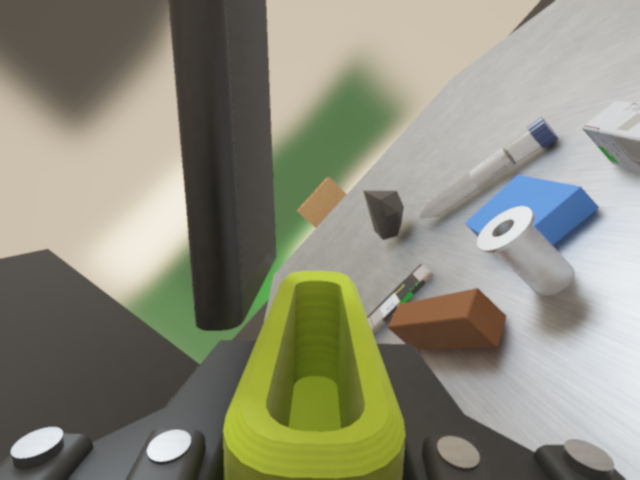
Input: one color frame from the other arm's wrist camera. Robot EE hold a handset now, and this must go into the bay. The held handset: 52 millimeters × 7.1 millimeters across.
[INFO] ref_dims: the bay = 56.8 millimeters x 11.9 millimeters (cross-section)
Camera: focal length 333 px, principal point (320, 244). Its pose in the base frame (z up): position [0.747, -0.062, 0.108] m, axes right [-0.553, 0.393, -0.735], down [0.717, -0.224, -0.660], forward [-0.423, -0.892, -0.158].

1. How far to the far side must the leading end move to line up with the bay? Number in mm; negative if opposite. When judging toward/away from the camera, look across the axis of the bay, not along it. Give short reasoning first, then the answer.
Leading end at (249, 281), bay at (317, 322)
Gap along the axis ≈ 4.6 mm
Pushed straight in, it lands at (249, 300)
Its miss has a component of 22.8 px to the far side
Scale that way ≈ 1.8 px/mm
Offset = 22.8 / 1.8 = 12.7 mm
Answer: -12.7

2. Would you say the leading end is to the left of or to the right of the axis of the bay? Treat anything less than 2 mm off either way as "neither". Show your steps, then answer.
Leading end at (249, 281), bay at (317, 322)
Gap along the axis ≈ 4.6 mm
Pushed straight in, it lands at (249, 300)
Its miss has a component of 67.6 px left
Scale that way ≈ 4.91 px/mm
Offset = 67.6 / 4.91 = 13.8 mm
Answer: left

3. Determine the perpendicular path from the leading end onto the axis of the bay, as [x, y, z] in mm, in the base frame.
[-2.2, 15.0, -10.9]

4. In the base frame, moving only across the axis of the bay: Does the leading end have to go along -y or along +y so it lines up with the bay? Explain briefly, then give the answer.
Move right ≈ 13.8 mm, along [-0.60, 0.28, -0.75]
Move to the far side ≈ -12.7 mm, along [-0.48, -0.88, 0.04]
y: 13.8 × 0.28 + -12.7 × -0.88 = 15.0 mm
Answer: +y

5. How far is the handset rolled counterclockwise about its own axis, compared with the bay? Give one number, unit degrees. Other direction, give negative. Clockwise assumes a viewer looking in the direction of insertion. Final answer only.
+1

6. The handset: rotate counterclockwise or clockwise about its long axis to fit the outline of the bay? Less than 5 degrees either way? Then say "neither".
neither

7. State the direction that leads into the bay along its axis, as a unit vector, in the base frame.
[0.65, -0.38, -0.66]

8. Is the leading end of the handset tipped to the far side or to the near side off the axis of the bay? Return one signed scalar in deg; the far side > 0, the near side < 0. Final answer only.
0

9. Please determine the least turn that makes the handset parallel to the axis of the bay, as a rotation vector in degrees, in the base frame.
[-1, -2, 0]

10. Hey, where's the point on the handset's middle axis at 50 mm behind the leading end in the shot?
(235, 31)

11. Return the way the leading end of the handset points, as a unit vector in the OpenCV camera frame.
[0.02, 0.99, 0.17]
